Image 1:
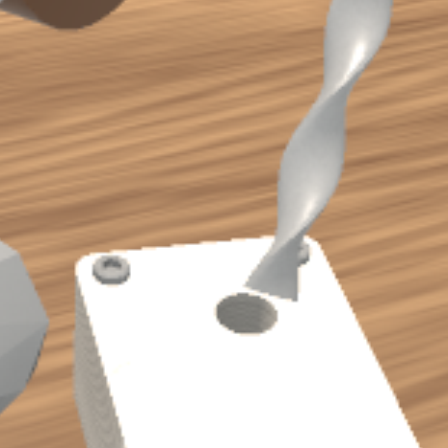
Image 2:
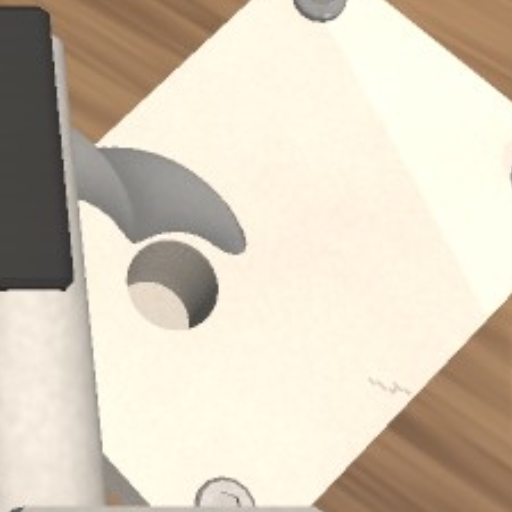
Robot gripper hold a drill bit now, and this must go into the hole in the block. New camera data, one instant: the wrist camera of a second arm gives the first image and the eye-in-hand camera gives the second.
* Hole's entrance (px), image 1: (246, 313)
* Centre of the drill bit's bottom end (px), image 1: (270, 294)
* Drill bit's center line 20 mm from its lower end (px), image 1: (310, 168)
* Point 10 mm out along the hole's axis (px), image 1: (252, 265)
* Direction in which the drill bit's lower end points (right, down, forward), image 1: [-0.30, 0.94, 0.14]
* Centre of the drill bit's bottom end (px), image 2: (214, 221)
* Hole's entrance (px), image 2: (172, 284)
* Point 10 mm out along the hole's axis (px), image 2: (183, 267)
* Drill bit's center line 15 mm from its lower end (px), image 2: (145, 198)
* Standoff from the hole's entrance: 9.4 mm
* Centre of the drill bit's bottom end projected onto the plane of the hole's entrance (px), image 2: (202, 239)
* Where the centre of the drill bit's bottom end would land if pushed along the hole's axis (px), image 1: (264, 339)
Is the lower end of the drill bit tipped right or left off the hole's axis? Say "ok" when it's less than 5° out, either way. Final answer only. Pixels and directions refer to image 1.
Left
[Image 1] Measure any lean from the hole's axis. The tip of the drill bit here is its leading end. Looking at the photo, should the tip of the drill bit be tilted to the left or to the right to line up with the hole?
To the right.
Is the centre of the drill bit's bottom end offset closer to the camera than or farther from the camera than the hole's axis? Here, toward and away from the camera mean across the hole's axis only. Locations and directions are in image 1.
Closer
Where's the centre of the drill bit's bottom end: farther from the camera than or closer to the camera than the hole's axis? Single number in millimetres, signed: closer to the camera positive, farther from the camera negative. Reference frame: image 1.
5.4
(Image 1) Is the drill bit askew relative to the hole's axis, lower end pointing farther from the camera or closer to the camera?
Closer
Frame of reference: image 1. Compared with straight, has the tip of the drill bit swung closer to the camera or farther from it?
closer
